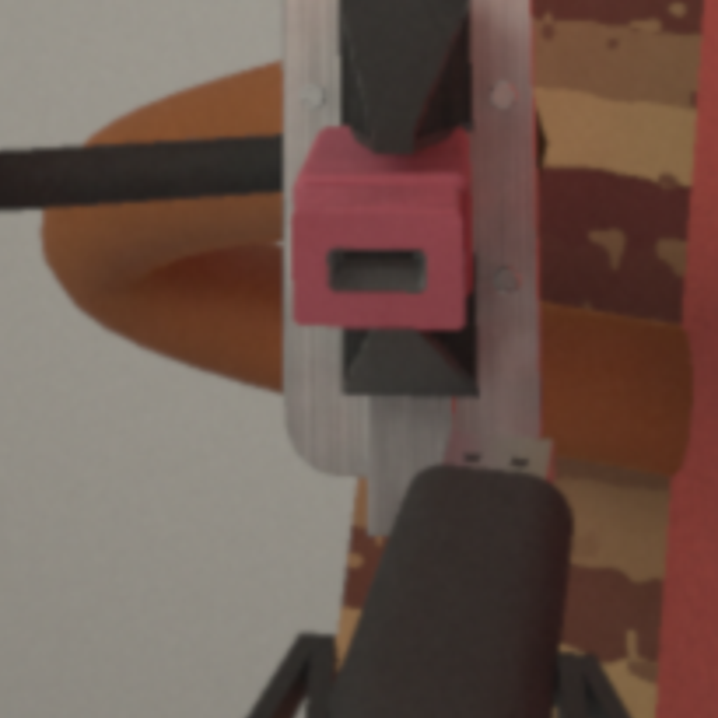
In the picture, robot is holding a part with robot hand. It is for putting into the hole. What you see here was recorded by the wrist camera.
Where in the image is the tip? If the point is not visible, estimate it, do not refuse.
x=502, y=453
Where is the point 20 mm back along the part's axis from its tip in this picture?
x=477, y=556
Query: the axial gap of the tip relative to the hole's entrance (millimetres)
23.2
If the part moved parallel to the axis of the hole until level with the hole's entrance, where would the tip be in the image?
x=495, y=364
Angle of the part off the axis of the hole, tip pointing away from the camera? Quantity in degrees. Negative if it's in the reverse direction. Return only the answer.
-1.1
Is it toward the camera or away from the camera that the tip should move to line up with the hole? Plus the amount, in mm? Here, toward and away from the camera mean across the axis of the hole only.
12.2 mm toward
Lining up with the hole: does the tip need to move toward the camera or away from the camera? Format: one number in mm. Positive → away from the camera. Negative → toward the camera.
-12.2
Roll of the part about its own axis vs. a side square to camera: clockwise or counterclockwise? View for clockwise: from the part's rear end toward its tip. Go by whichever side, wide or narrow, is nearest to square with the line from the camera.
counterclockwise
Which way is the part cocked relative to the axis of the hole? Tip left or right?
right
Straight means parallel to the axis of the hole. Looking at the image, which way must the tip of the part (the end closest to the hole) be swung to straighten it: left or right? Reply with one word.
left
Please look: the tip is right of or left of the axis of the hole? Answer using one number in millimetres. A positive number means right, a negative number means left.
+16.5
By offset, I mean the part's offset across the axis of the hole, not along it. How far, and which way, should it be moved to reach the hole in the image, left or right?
16.5 mm left
